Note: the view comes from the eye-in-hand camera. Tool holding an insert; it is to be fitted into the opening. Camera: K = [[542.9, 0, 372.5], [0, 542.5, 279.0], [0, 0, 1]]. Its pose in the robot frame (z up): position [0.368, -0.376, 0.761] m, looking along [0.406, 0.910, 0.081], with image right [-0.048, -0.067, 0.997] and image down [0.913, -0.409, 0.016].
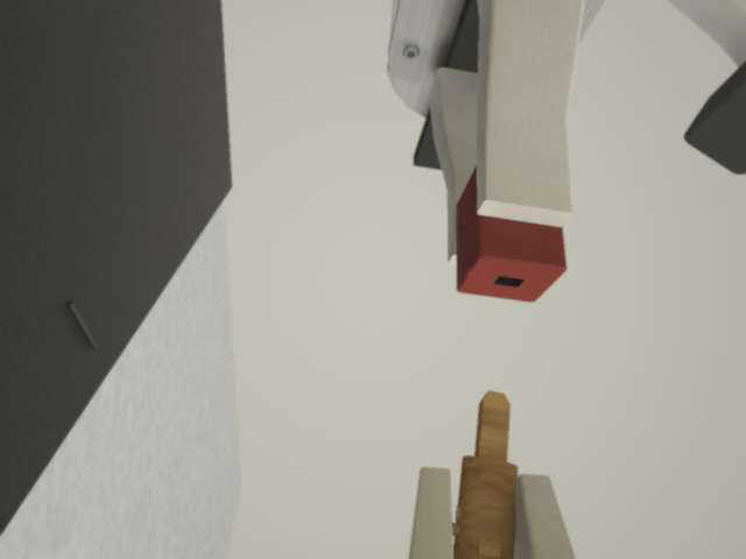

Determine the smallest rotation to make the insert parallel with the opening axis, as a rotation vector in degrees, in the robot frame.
[-5, -4, 1]

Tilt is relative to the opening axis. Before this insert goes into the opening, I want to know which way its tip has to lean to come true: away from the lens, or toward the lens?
Toward the lens

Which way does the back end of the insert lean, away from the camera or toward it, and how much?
Toward the camera, 3 degrees.

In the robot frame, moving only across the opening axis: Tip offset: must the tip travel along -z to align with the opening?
no

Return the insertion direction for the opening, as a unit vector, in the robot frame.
[-0.62, 0.78, 0.10]

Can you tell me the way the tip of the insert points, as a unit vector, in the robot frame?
[-0.59, 0.78, 0.20]

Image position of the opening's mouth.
[508, 281]

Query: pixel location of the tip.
[495, 393]

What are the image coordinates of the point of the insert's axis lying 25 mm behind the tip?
[484, 535]

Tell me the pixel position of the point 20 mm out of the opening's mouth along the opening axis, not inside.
[513, 373]

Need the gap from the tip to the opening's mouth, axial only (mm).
24 mm

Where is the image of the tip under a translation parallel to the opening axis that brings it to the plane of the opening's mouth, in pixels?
[492, 282]
